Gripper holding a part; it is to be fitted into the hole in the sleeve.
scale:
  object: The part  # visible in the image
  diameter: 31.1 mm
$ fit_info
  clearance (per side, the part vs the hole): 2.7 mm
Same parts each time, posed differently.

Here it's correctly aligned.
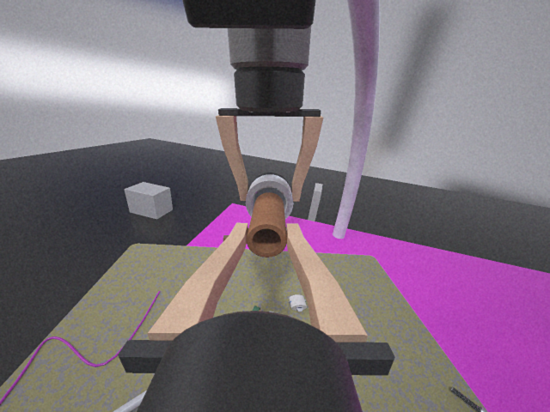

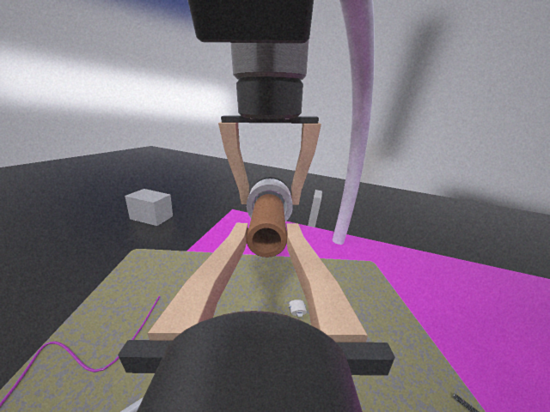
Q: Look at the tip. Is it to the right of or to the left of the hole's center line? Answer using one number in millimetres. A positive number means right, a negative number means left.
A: -0.5
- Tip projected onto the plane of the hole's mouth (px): x=269, y=204
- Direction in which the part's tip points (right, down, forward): [0.00, -0.36, 0.93]

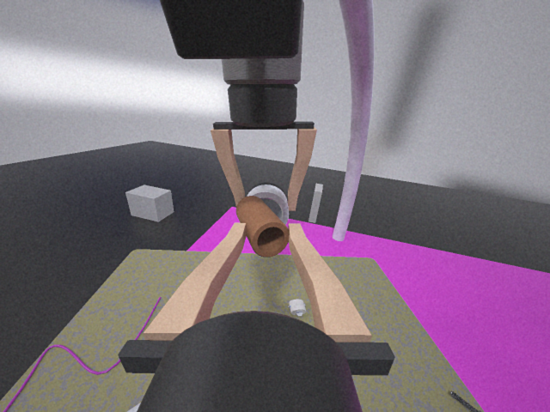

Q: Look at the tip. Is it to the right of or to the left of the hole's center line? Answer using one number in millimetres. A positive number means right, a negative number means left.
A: -16.3
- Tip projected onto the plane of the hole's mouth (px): x=251, y=206
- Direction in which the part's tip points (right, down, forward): [-0.34, -0.32, 0.88]

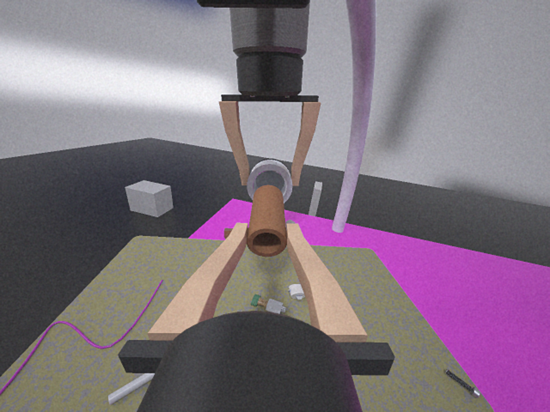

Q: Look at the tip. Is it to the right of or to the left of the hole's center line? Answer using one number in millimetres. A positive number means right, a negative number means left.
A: -0.3
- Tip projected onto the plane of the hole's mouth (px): x=269, y=190
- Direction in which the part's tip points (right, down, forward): [-0.01, -0.54, 0.84]

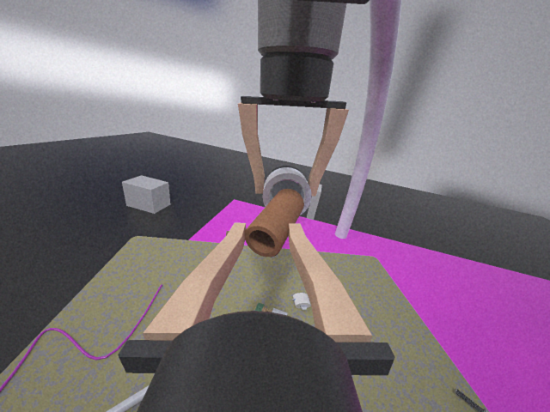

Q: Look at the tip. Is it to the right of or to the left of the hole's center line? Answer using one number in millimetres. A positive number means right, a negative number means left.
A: 1.5
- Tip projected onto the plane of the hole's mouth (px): x=288, y=199
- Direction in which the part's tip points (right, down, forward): [0.37, -0.47, 0.80]

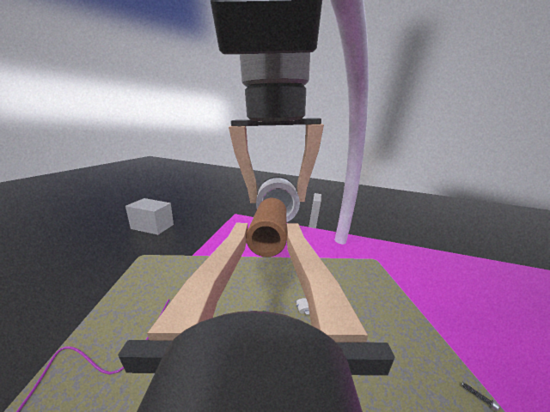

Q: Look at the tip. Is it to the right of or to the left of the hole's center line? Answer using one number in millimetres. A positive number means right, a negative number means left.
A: -6.9
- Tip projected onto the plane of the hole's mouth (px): x=272, y=204
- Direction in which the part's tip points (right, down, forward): [0.05, -0.28, 0.96]

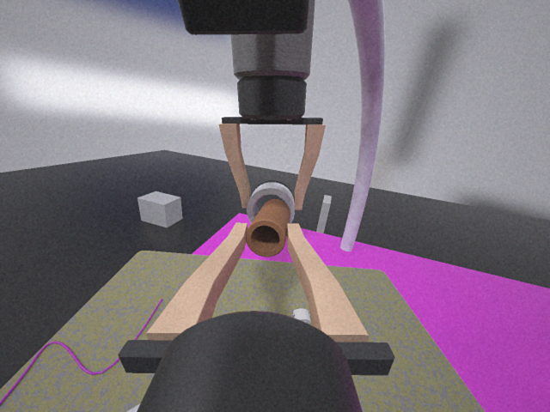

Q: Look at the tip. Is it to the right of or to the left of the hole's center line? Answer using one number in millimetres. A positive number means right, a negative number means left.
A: 5.7
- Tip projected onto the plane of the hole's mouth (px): x=275, y=212
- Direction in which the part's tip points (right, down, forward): [0.12, -0.26, 0.96]

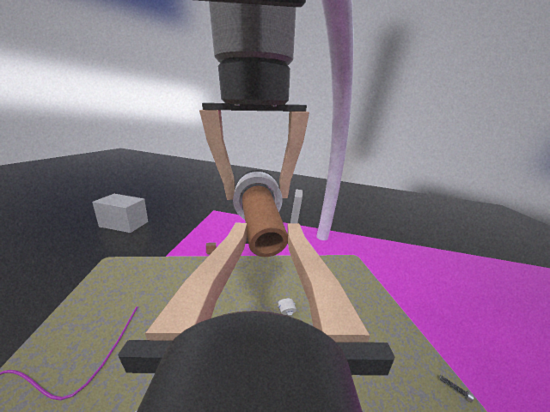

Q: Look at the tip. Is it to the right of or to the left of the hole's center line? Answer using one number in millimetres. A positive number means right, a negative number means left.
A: -0.6
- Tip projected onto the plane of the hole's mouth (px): x=257, y=198
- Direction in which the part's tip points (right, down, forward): [-0.21, -0.53, 0.82]
